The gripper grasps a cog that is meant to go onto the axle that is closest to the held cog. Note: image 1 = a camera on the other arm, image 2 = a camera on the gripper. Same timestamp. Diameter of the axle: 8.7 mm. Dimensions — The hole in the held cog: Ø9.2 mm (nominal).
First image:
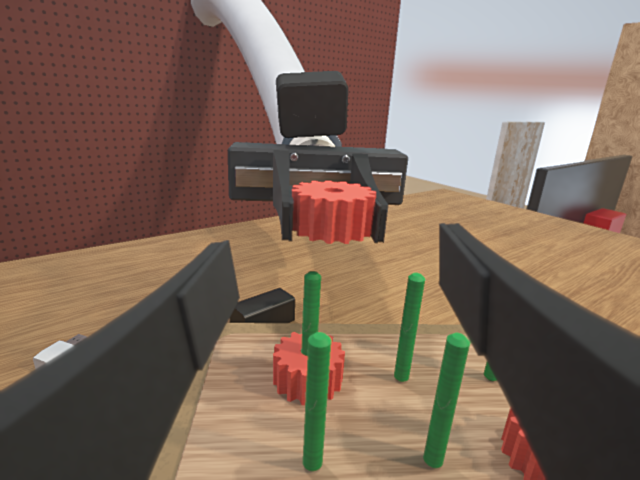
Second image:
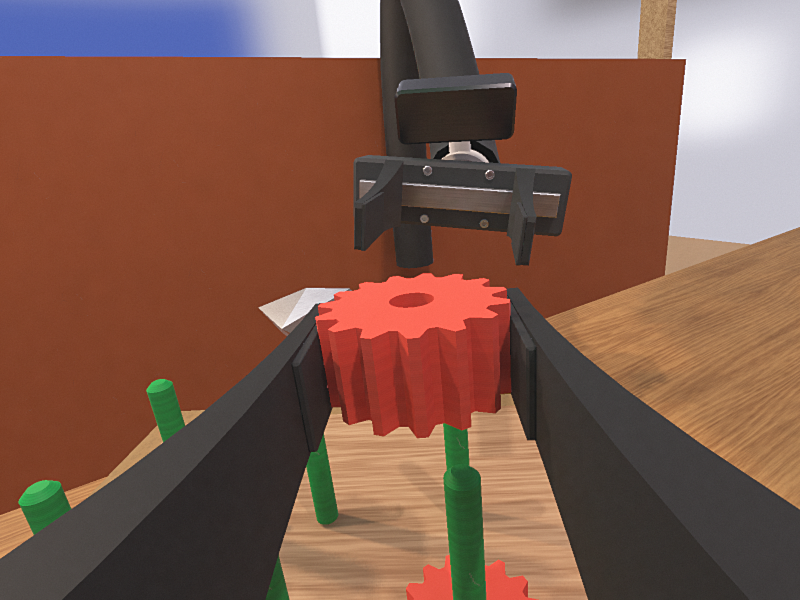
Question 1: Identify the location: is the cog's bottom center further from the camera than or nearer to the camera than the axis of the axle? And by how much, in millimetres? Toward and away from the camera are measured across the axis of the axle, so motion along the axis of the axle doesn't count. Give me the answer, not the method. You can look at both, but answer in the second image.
0.4 mm further
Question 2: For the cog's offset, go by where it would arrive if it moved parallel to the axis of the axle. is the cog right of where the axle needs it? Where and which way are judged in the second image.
no
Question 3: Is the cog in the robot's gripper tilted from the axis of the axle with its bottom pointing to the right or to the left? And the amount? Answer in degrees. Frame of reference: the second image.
0 degrees
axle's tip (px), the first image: [312, 272]
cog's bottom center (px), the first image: [331, 229]
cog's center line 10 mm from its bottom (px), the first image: [332, 209]
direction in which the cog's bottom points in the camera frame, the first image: [-0.05, 0.93, 0.36]
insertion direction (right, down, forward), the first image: [-0.05, 0.93, 0.36]
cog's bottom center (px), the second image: [419, 383]
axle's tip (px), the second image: [461, 470]
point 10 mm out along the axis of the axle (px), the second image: [459, 434]
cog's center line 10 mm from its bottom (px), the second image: [415, 341]
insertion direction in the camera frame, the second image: [0.10, 0.94, 0.33]
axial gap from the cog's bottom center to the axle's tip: 23.4 mm
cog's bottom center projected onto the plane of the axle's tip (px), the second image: [427, 471]
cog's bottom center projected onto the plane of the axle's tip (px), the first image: [328, 273]
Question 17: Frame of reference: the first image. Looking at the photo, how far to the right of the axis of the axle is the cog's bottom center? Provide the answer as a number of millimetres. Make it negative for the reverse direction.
7.8
